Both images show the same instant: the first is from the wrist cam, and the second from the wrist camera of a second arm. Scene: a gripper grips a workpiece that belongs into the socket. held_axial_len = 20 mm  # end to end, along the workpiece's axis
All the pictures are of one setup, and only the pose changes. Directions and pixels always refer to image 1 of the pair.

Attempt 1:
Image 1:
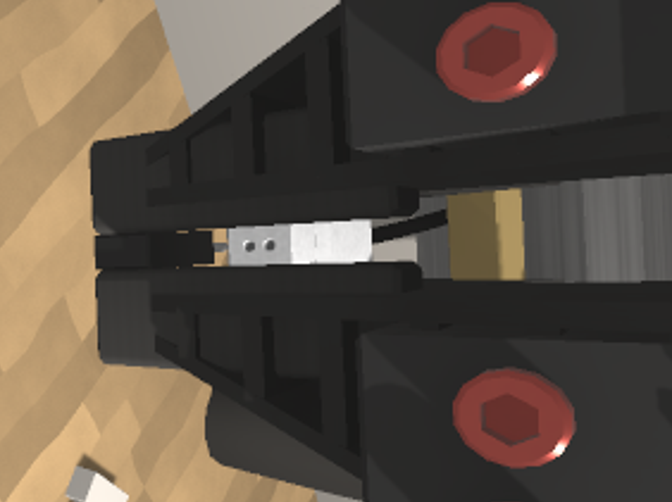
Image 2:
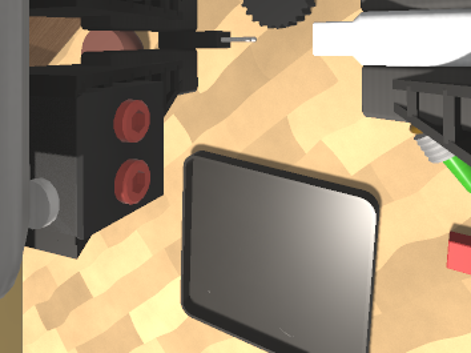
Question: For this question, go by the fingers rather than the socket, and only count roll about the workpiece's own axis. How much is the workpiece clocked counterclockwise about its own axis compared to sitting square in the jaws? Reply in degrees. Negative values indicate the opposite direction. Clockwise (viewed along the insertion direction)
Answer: 0

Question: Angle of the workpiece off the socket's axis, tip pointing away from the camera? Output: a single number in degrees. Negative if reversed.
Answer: 0
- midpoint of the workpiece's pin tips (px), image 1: x=213, y=247

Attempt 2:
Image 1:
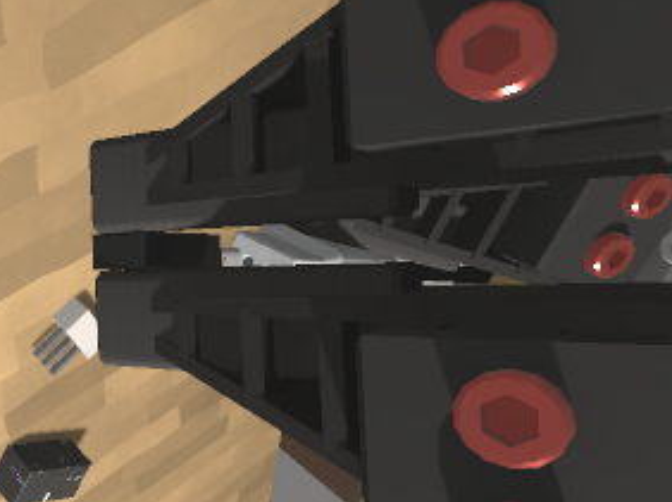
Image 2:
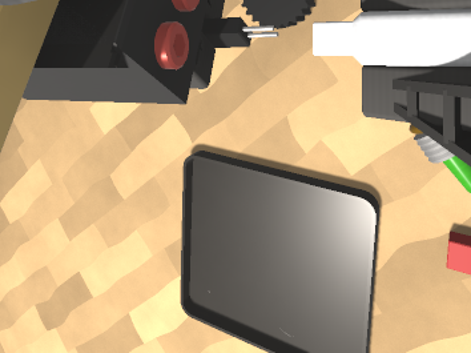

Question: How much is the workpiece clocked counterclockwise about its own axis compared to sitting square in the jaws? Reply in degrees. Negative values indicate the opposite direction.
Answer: 0

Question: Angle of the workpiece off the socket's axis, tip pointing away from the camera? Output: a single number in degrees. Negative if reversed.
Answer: -1
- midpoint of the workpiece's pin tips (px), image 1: x=226, y=252

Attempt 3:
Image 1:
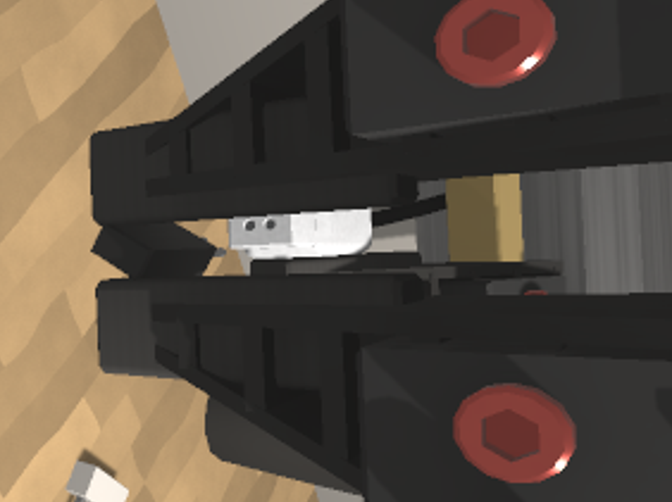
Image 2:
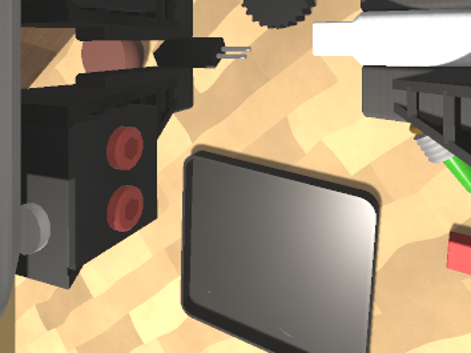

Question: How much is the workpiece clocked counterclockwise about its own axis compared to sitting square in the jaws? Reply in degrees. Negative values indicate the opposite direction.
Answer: -32

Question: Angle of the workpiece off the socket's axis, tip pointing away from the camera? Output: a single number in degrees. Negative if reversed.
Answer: 0
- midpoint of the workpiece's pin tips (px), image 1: x=213, y=246

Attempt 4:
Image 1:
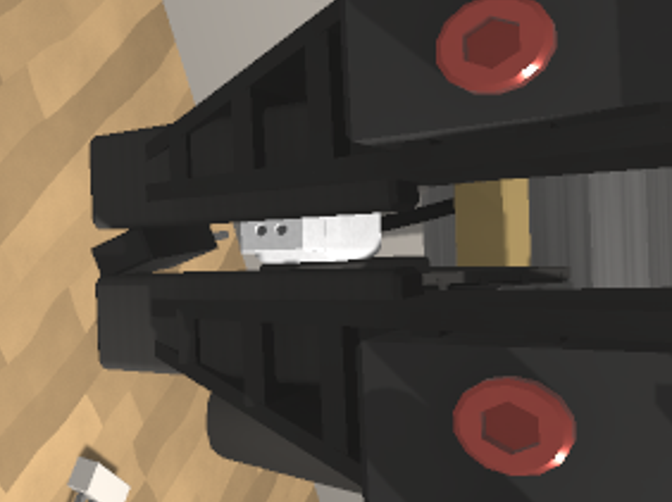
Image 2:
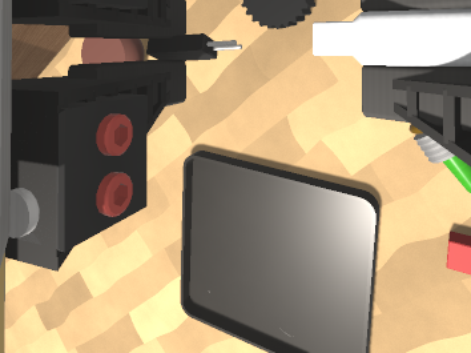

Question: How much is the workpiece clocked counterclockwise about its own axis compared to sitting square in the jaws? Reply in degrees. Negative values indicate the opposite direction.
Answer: 19

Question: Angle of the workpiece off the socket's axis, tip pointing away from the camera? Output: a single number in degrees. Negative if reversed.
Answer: -1
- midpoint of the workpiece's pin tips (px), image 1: x=215, y=239
